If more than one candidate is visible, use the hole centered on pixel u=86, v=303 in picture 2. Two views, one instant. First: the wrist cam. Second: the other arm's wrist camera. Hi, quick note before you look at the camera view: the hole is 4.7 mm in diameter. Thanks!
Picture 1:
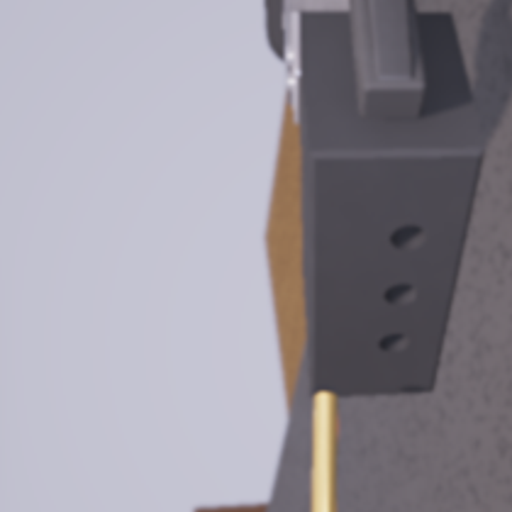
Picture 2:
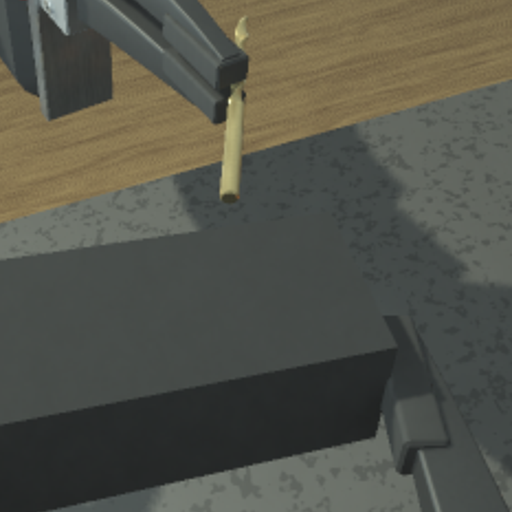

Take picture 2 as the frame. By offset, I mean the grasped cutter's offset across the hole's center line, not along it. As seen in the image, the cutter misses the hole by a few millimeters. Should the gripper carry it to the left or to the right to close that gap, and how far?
To the left, 26 mm

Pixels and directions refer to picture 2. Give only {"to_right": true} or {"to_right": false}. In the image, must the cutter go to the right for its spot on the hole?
{"to_right": false}

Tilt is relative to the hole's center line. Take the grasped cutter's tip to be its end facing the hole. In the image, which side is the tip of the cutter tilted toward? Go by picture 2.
Left

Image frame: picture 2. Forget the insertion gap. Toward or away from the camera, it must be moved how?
Away from the camera

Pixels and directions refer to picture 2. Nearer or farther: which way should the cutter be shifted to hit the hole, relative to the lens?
Farther

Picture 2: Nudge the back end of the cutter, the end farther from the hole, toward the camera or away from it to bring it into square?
Away from it
